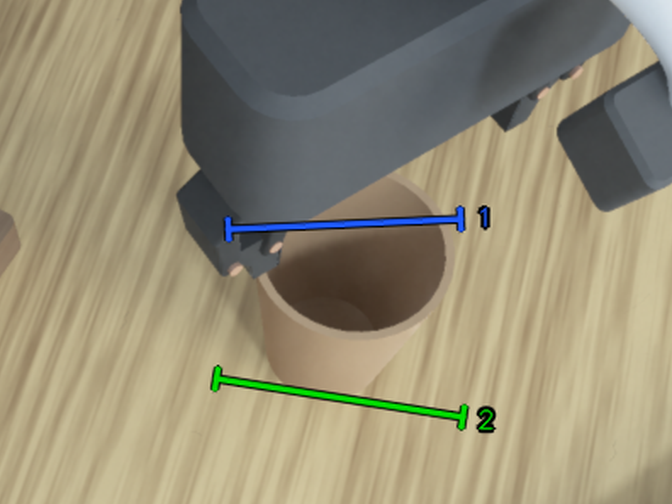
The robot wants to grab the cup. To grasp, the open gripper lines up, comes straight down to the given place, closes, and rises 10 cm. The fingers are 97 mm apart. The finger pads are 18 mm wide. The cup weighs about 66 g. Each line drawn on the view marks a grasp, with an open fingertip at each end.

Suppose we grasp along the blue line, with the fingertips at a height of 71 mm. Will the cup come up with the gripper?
Yes
